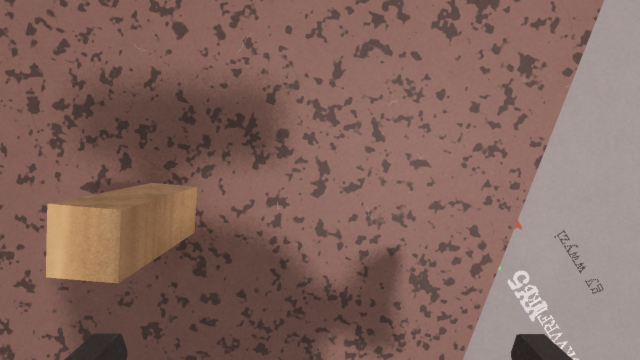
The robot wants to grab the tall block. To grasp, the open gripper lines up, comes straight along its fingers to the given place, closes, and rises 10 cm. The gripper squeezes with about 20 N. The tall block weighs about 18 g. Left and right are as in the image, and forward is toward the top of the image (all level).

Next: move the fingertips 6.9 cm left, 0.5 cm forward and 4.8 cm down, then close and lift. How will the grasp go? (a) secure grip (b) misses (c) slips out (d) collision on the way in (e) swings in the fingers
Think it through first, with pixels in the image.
Open fingertips: (14, 265) and (272, 265)
Their height above the table: 3.1 cm
Way in: clear.
Between the pads: nothing. They close 0.2 cm to the side of it.
Answer: b

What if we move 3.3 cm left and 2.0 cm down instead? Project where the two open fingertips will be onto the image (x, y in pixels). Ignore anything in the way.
(56, 308) and (376, 309)

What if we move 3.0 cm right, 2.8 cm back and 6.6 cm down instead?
(274, 323) and (498, 324)

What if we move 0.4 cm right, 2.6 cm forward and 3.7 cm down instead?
(188, 215) and (471, 216)

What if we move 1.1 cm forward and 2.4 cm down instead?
(164, 269) and (474, 270)
